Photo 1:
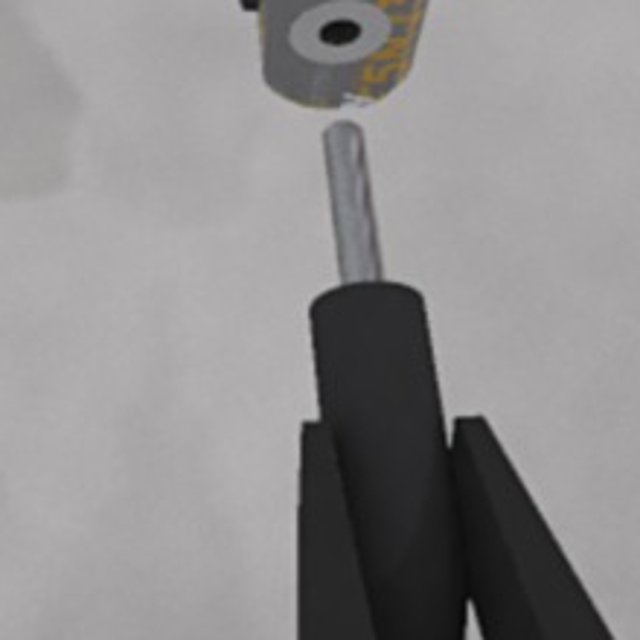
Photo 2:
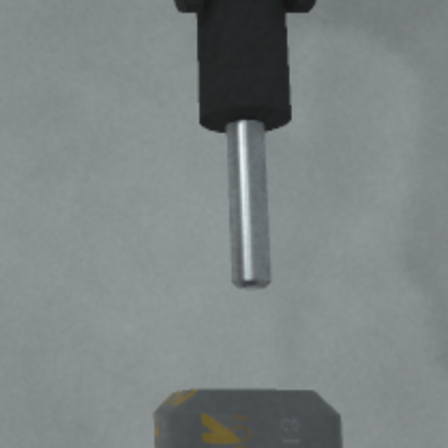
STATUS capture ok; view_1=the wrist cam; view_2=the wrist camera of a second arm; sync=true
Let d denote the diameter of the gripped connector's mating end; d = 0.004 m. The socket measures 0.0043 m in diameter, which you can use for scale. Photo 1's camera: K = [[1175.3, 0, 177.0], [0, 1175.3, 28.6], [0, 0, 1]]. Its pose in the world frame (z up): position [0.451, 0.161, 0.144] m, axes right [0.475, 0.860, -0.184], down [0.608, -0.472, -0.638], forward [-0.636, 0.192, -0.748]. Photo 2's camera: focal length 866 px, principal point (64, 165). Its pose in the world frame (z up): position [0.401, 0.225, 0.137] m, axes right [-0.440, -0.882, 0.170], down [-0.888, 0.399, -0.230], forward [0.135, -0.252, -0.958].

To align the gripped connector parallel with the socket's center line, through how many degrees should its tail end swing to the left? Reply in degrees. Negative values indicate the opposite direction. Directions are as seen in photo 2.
0
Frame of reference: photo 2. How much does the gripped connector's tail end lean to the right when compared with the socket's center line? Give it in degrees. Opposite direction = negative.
0
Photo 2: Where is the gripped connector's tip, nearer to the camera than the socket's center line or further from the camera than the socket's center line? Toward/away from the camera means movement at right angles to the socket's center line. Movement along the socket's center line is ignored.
further
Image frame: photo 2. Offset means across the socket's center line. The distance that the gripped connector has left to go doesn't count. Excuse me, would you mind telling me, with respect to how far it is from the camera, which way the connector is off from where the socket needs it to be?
Too far from the camera
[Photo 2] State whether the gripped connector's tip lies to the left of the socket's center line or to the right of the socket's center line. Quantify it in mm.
0.5 mm right
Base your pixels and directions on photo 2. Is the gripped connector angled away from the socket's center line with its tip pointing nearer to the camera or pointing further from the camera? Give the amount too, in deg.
0°
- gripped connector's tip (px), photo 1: (342, 128)
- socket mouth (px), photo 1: (339, 32)
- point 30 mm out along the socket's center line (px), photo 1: (382, 318)
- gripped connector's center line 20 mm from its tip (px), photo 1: (369, 329)
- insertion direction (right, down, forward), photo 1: [-0.03, -0.78, 0.63]
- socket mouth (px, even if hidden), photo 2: (251, 391)
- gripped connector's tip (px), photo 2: (251, 288)
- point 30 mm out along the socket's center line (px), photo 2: (238, 99)
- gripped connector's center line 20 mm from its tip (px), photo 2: (244, 103)
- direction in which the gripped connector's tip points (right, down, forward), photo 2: [-0.02, 0.96, -0.26]
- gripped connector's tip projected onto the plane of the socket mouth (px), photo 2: (256, 391)
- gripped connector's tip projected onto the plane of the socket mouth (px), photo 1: (330, 42)
